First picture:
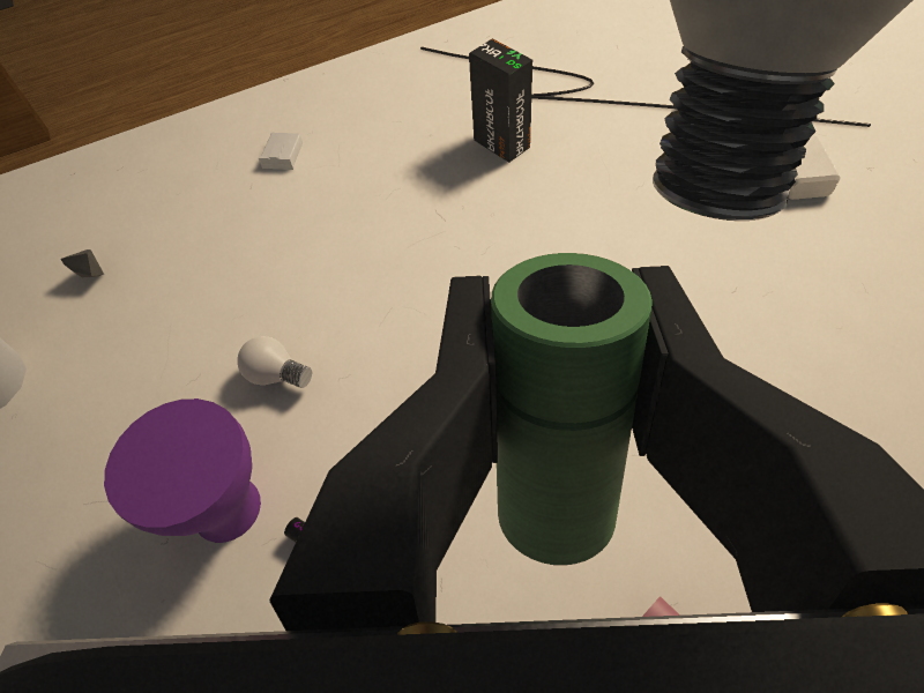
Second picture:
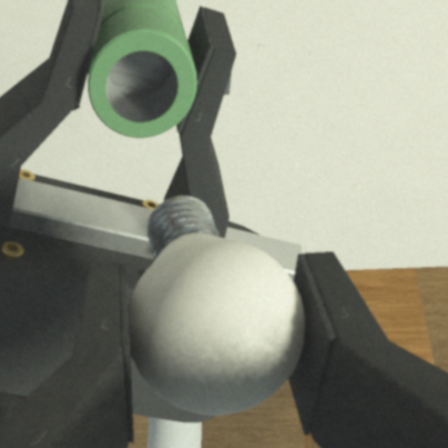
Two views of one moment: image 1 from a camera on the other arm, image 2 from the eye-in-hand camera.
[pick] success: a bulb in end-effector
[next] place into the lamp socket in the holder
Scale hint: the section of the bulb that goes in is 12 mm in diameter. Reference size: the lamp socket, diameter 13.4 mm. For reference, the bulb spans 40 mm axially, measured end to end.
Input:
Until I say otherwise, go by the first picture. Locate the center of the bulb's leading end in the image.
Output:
[716, 192]
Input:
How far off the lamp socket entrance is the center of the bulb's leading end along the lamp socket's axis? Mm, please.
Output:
20.3 mm
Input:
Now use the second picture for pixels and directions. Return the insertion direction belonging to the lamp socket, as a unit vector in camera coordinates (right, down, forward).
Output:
[-0.01, -0.69, 0.72]
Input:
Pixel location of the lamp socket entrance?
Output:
[142, 88]
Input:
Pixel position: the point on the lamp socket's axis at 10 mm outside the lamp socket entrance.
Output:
[144, 111]
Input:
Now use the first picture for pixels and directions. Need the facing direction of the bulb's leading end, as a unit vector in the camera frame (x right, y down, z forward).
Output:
[-0.04, 0.78, 0.62]
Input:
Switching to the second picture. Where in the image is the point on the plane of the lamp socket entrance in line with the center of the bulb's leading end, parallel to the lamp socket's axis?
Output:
[169, 166]
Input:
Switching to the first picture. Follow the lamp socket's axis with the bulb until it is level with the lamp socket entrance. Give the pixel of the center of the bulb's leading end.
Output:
[680, 361]
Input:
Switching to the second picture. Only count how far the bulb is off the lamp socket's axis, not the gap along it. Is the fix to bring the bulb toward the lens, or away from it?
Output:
Toward the lens, 16.7 mm.
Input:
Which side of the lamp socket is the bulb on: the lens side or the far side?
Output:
the far side
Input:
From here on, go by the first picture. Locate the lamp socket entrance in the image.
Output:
[570, 293]
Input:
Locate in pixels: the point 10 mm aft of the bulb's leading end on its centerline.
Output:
[752, 76]
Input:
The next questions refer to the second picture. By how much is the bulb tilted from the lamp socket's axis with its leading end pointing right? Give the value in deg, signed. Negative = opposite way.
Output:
-6
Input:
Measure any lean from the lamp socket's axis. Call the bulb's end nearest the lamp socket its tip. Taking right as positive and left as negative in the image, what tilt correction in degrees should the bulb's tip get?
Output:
6°
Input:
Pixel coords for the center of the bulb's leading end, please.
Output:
[178, 223]
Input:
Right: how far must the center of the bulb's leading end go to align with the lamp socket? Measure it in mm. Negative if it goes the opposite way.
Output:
-3.2
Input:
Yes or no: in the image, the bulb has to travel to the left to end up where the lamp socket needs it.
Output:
Yes
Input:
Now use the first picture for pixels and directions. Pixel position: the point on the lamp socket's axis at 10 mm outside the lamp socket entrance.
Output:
[574, 223]
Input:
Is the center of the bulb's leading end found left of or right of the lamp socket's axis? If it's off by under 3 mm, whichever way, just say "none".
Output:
Right
